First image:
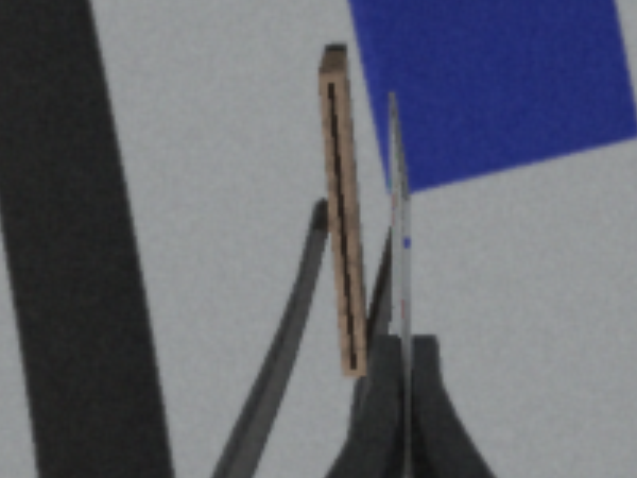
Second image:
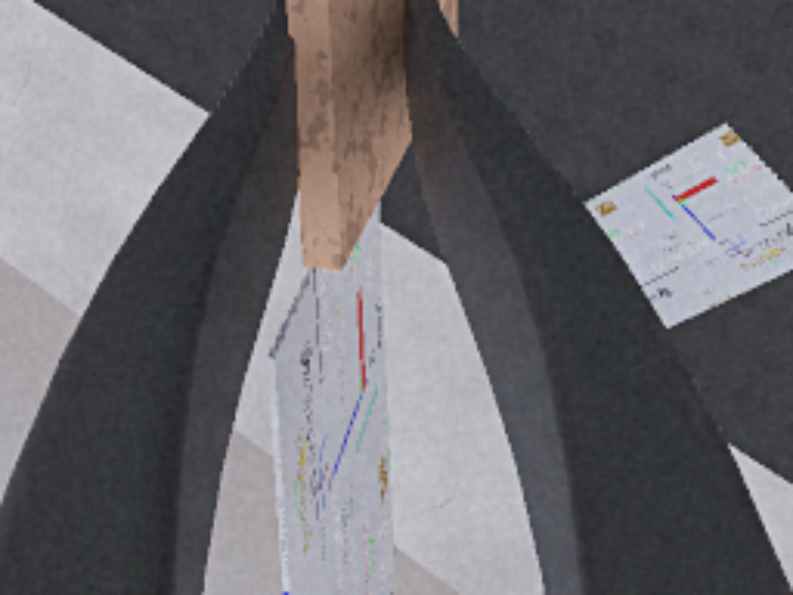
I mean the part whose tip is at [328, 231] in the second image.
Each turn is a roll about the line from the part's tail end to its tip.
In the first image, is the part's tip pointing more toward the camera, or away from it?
Away
